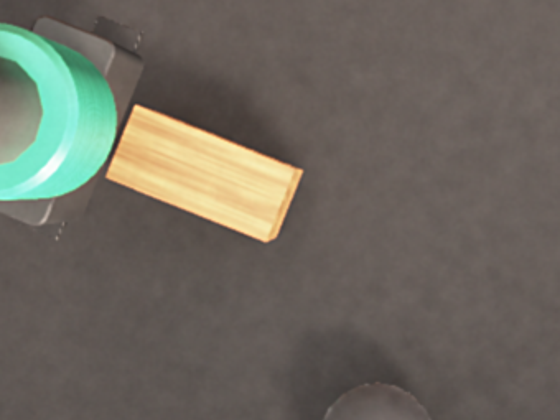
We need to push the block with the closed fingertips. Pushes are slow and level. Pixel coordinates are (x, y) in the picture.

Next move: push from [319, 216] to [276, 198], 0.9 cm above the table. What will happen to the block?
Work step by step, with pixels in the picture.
In the picture, it goes mostly left.
The center of mass is at [208, 173].
The push's line passes through the center of mass.
Pushing left, through the center of mass, slides it with almost no turn.
Answer: It slides along with almost no turn.
